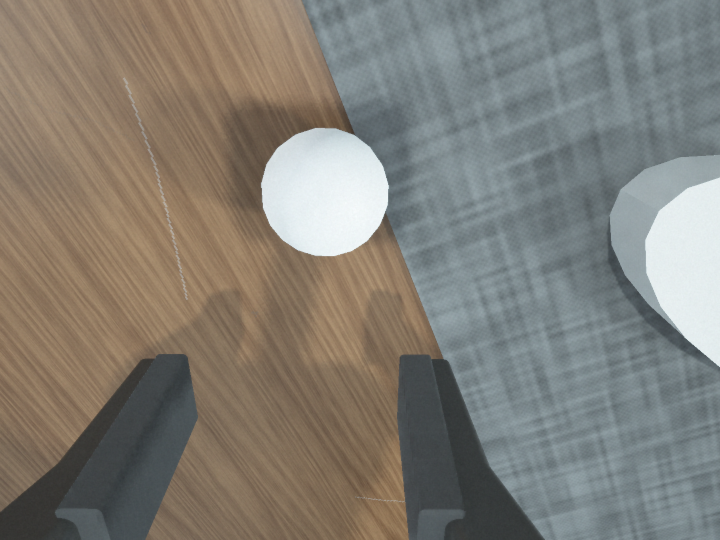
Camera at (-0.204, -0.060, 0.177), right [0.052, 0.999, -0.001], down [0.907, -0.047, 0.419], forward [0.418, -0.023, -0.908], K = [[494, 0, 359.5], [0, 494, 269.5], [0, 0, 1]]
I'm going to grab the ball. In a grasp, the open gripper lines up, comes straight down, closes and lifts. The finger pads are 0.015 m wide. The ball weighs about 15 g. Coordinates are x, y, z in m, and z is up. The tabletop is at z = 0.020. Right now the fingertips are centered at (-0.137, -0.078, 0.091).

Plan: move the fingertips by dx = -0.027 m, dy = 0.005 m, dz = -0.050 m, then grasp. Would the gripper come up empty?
No.
